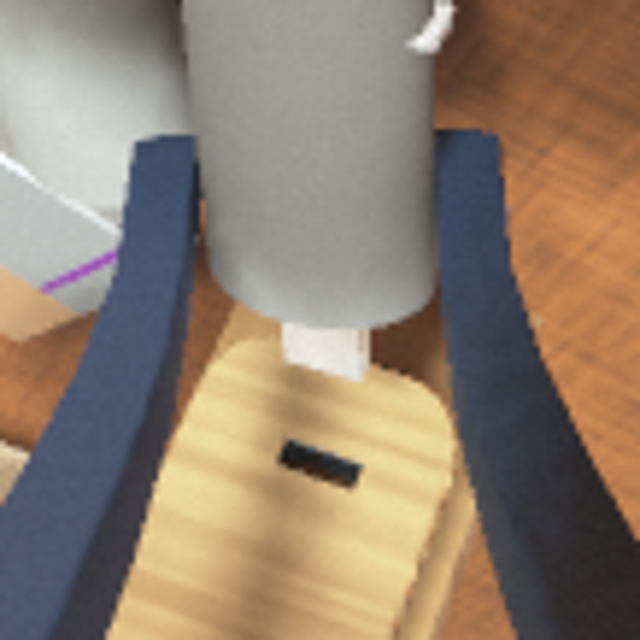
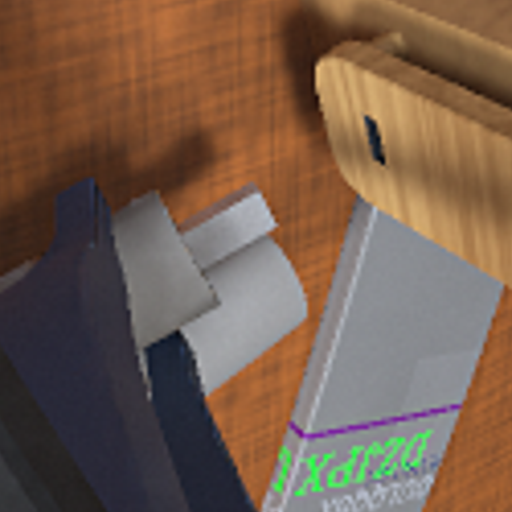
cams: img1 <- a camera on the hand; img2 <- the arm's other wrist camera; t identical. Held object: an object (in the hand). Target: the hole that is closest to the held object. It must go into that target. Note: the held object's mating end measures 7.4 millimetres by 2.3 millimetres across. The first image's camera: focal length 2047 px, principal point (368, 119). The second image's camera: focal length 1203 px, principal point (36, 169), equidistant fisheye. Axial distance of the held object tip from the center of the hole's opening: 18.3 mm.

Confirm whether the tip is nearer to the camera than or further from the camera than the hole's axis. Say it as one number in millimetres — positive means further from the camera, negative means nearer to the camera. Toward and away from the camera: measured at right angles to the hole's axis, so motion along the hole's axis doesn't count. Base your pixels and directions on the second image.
1.9

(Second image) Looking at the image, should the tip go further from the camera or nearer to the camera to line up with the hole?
Nearer

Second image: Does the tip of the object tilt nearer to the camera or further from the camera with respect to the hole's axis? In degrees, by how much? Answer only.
19° nearer

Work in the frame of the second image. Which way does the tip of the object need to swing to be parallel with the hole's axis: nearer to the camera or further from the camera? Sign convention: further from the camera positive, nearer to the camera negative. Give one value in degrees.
19

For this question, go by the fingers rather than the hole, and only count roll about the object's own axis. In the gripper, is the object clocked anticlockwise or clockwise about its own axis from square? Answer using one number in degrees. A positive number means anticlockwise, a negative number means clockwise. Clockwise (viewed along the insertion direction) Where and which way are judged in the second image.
-23

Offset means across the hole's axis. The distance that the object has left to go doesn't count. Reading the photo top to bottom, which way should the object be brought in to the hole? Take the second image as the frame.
Toward the bottom

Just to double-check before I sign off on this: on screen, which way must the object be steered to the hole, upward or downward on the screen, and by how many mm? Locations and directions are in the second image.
Downward, 1.7 mm
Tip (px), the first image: (327, 362)
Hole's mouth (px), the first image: (319, 464)
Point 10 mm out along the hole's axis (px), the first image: (318, 424)
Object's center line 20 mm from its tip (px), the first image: (317, 195)
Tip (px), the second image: (265, 203)
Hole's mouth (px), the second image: (374, 140)
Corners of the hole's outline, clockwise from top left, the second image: (364, 115), (376, 122), (385, 165), (373, 158)
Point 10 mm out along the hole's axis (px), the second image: (322, 178)
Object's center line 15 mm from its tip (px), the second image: (170, 258)
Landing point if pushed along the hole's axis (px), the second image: (362, 134)
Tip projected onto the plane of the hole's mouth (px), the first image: (329, 440)

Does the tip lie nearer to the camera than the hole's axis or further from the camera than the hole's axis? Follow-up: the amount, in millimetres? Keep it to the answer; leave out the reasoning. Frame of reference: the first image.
2.4 mm further
